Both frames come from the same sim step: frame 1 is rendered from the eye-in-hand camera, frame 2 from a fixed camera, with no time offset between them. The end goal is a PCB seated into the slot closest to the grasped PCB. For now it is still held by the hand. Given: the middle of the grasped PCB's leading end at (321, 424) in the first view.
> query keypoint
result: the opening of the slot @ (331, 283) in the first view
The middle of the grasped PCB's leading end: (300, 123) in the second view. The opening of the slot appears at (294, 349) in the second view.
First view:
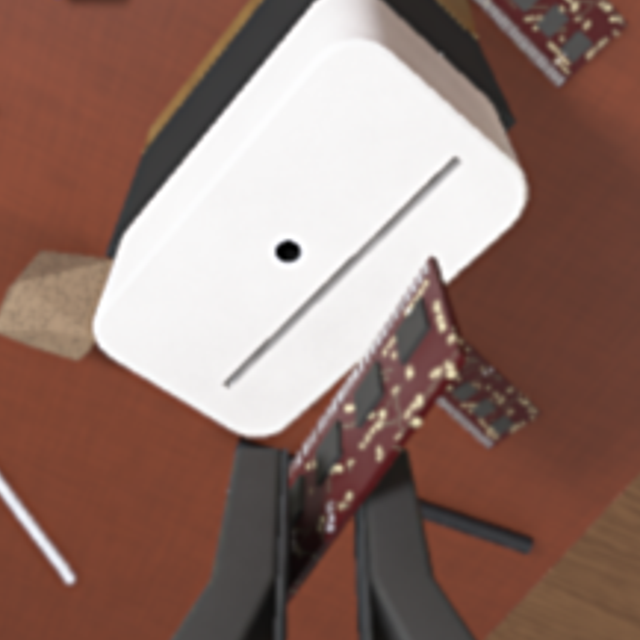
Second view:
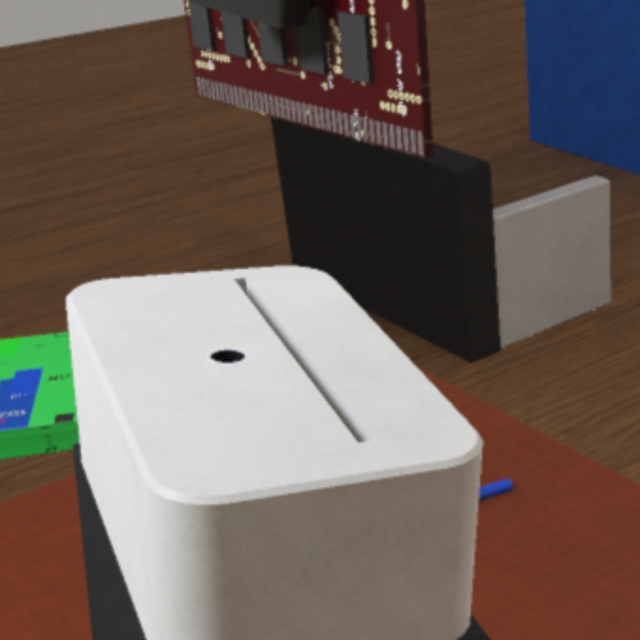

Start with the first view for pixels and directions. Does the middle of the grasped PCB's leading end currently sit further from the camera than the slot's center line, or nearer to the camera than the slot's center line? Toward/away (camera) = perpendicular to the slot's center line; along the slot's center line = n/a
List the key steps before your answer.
The first view: leading end at (321, 424), slot at (331, 283)
The second view: leading end at (300, 123), slot at (294, 349)
Let g be the gap along the axis, d the offset away from the first view's camera, and s the offset to the right in the first view
s ≈ -2.8 mm
In the first view it looks 27.3 mm out along the axis: 0.54 g + 0.84 d + 0.01 s = 27.3
In the second view it looks 40.2 mm out along the axis: 0.92 g - 0.21 d + 0.34 s = 40.2
Solving: g = 45.5 mm, d = 3.3 mm
Answer: further

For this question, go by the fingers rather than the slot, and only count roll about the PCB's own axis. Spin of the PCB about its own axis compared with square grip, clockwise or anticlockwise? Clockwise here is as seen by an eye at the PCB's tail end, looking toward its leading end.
clockwise

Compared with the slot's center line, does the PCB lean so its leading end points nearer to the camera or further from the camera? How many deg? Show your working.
If it were straight, the PCB would be seen about 42° from end-on
It's seen about 35° from end-on
Its tail end leans 42 - 35 = 7° nearer to the camera, so its leading end points further from the camera
Answer: 7° further

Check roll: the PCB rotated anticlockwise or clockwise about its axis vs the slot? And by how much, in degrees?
12° anticlockwise

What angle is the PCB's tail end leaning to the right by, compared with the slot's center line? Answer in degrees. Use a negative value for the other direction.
0

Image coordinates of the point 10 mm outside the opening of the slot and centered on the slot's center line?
(332, 307)

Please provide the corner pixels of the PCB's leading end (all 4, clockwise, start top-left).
(424, 262), (432, 266), (238, 556), (231, 554)

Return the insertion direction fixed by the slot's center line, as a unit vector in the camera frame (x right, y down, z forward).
[0.00, -0.61, 0.80]

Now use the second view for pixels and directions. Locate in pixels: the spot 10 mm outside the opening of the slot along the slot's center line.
(294, 302)

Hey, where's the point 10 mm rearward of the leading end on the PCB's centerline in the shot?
(294, 64)

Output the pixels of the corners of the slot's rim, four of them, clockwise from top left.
(234, 279), (246, 278), (372, 438), (356, 440)

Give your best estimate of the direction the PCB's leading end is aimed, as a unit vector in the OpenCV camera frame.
[0.01, 0.91, 0.42]

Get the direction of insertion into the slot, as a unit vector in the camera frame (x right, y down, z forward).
[-0.10, 0.88, 0.46]

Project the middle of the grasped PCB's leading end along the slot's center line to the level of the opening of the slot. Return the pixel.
(301, 357)

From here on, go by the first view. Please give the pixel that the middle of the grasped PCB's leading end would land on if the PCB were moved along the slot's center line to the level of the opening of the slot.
(320, 294)

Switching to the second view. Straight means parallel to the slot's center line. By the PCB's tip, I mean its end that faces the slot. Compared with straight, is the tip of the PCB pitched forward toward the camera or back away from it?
The tip is pitched forward toward the camera.

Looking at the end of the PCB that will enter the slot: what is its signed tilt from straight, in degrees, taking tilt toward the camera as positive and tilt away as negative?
4°
